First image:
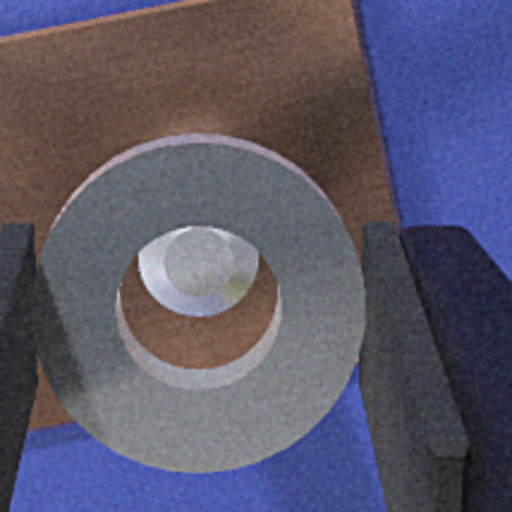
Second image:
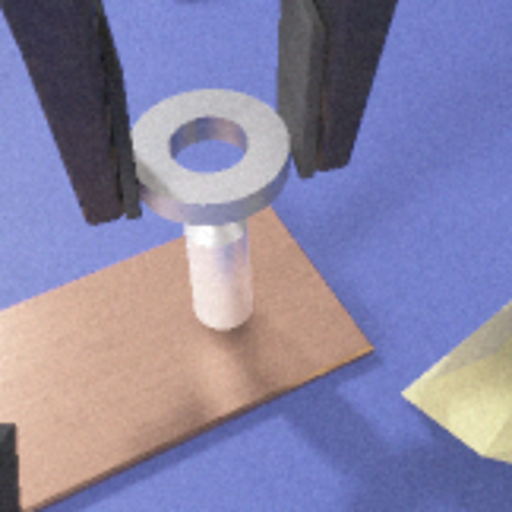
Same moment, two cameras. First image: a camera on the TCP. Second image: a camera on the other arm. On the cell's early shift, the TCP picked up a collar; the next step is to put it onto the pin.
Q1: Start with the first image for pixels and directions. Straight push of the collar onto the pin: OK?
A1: Yes. It's lined up and straight, so push it straight on.
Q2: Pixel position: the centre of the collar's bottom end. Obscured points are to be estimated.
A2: (198, 292)
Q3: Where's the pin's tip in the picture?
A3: (198, 262)
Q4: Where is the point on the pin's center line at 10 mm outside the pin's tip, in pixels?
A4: (198, 293)
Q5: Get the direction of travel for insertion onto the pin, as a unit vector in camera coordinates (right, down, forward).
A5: [-0.03, -0.04, 1.00]
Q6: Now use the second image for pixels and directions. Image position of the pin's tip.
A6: (215, 213)
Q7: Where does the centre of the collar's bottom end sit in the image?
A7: (210, 168)
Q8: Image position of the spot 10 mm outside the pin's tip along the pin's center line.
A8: (210, 165)
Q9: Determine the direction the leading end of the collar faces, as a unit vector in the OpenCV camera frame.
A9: [-0.02, 0.66, 0.75]
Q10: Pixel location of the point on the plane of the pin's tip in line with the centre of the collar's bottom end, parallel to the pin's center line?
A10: (215, 213)
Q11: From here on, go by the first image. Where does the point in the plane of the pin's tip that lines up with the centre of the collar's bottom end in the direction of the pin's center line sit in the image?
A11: (198, 262)
